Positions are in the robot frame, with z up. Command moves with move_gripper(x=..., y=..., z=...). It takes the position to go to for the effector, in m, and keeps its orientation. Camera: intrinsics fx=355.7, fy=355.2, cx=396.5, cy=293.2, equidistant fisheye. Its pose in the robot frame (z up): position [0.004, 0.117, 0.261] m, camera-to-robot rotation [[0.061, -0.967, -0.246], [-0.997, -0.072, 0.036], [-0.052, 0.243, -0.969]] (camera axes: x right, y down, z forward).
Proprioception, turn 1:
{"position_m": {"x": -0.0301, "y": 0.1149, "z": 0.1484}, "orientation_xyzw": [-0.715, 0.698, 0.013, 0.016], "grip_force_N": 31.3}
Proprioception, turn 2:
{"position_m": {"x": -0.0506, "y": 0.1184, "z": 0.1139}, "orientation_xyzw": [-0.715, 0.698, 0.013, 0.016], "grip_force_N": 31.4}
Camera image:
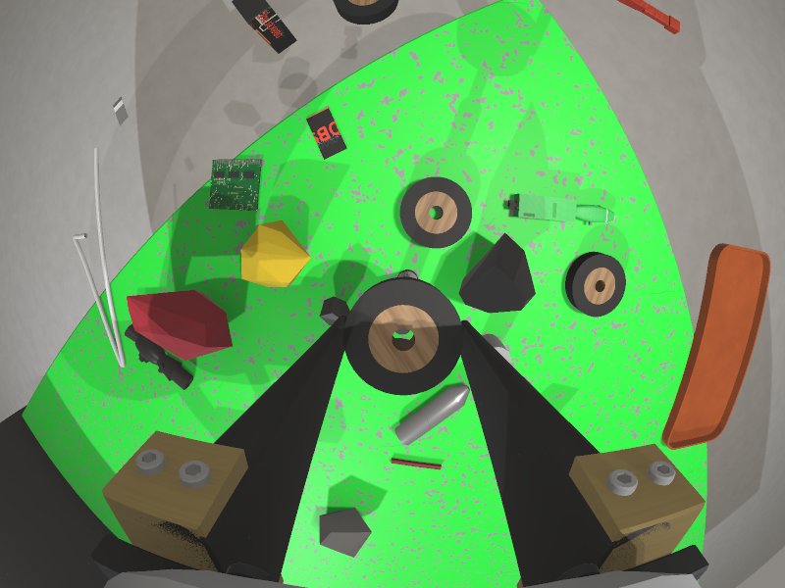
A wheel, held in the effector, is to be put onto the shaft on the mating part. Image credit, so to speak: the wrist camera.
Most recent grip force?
31.4 N
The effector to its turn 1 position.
move_gripper(x=-0.0301, y=0.1149, z=0.1484)
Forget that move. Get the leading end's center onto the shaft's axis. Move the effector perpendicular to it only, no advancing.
move_gripper(x=-0.0493, y=0.1190, z=0.1139)
